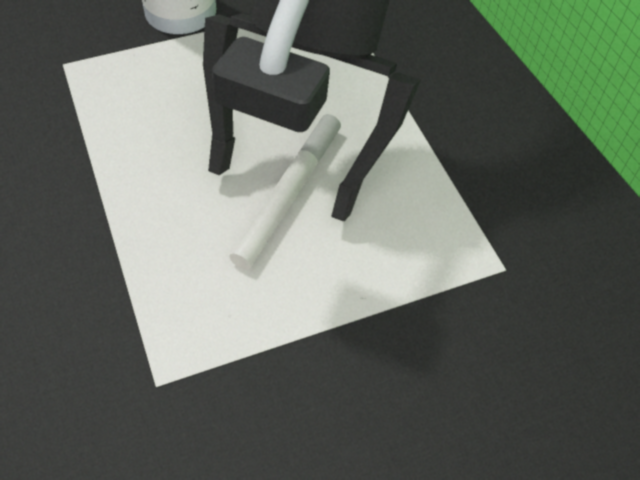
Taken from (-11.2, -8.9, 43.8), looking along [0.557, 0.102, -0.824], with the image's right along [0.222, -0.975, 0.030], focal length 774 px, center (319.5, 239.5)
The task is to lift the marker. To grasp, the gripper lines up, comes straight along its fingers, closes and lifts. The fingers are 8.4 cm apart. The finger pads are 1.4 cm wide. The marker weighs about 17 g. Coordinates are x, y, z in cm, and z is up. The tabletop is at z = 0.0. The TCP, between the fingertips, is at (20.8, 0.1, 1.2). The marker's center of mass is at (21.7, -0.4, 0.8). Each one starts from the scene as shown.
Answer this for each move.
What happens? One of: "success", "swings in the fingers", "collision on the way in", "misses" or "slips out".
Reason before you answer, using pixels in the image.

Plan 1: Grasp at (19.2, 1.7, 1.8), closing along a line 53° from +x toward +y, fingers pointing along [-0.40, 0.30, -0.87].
Open fingertips: (212, 163) and (288, 239)
Their height above the table: 1.8 cm
Way in: clear.
The fingers overlap it by 0.2 cm from their tips.
They meet a corner or a slope.
That's too steep for friction to hold.
Answer: slips out

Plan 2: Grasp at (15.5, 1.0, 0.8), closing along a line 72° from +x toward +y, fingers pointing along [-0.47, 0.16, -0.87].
Open fingertips: (193, 226) and (298, 282)
Their height above the table: 0.8 cm
Way in: clear.
The fingers overlap it by 1.3 cm from their tips.
Width at the pads: 1.6 cm
Once gripped, the pads press on it about 5° from head-on.
Weight: about 17 g
Center of mass: (288, 187)
The pads can hold that.
Answer: success

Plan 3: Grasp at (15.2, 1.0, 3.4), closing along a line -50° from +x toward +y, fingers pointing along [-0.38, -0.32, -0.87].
Open fingertips: (179, 260) and (301, 212)
Their height above the table: 3.4 cm
Way in: clear.
Between the pads: nothing. They close 1.6 cm short of it.
Answer: misses

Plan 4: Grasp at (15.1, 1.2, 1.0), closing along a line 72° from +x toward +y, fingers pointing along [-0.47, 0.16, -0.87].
Open fingertips: (189, 229) and (294, 286)
Their height above the table: 1.0 cm
Way in: clear.
The fingers overlap it by 1.1 cm from their tips.
Width at the pads: 1.5 cm
Once gripped, the pads press on it about 5° from head-on.
Weight: about 17 g
Center of mass: (288, 187)
The pads can hold that.
Answer: success

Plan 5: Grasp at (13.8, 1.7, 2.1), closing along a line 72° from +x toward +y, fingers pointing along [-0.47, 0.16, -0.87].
Open fingertips: (172, 233) and (281, 292)
Their height above the table: 2.1 cm
Way in: clear.
Between the pads: nothing. They close 0.6 cm to the side of it.
Answer: misses
